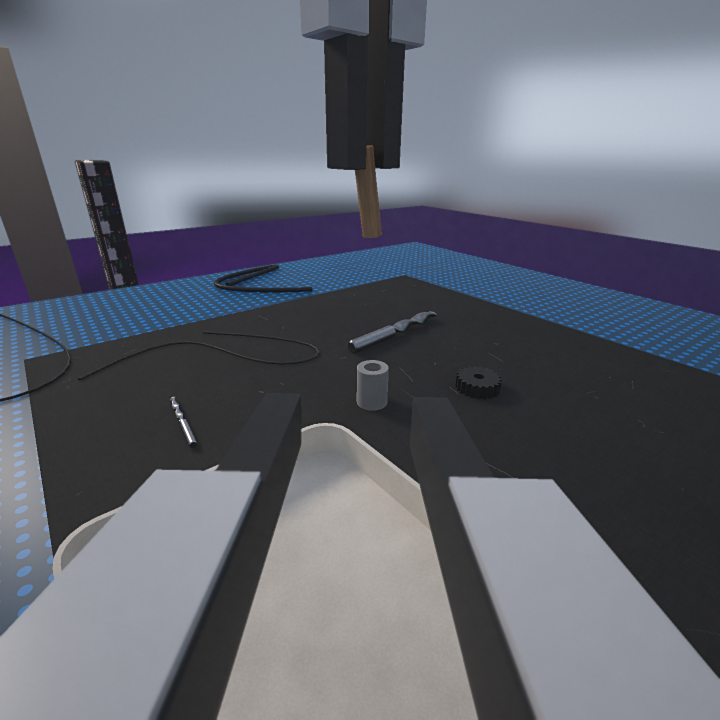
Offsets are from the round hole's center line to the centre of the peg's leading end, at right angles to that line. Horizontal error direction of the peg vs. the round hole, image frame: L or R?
L
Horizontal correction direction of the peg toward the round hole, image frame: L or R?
R
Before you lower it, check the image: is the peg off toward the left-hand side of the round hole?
Yes
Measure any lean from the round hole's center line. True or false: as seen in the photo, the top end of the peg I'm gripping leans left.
True
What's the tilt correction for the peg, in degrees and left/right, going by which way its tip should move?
7° left
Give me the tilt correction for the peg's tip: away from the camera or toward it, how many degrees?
Toward the camera, 6°
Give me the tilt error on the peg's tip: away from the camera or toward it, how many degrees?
Away from the camera, 6°
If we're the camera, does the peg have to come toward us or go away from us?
toward us
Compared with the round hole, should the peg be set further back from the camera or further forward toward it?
Further forward
